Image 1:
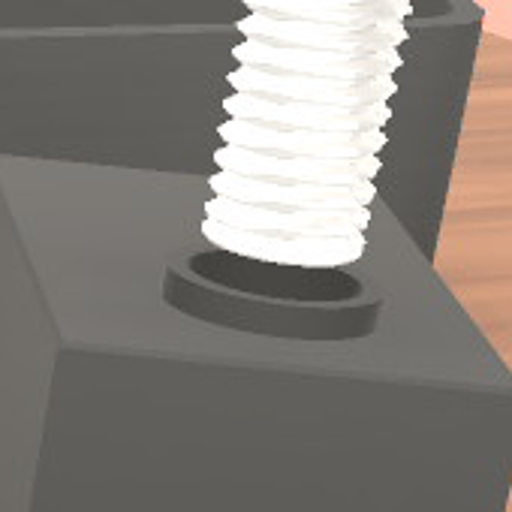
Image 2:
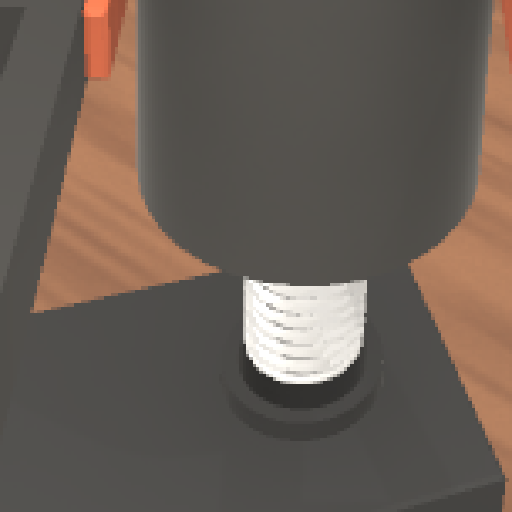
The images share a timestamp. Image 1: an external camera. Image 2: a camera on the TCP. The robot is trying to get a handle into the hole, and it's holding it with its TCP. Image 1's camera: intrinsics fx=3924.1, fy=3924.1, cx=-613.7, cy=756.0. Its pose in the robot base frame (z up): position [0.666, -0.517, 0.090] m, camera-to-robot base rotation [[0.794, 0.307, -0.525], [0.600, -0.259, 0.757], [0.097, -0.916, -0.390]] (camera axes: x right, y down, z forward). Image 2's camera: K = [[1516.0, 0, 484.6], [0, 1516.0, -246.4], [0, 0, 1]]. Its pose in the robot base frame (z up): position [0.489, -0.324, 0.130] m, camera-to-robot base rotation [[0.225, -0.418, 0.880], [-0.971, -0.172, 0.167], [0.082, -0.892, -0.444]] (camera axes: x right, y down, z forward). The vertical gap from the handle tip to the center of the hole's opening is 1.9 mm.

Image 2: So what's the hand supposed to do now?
It's lined up and straight, so push it straight in.
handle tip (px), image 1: (280, 244)
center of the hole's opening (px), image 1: (275, 275)
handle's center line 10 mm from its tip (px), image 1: (312, 82)
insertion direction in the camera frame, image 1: [-0.10, 0.92, 0.39]
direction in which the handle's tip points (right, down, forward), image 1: [-0.10, 0.92, 0.39]
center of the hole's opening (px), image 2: (303, 355)
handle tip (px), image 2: (303, 338)
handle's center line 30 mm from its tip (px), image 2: (315, 42)
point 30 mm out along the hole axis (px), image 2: (314, 63)
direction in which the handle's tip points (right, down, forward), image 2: [-0.08, 0.89, 0.44]
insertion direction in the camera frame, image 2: [-0.08, 0.89, 0.44]
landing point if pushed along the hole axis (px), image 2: (303, 355)
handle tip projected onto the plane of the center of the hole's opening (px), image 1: (275, 275)
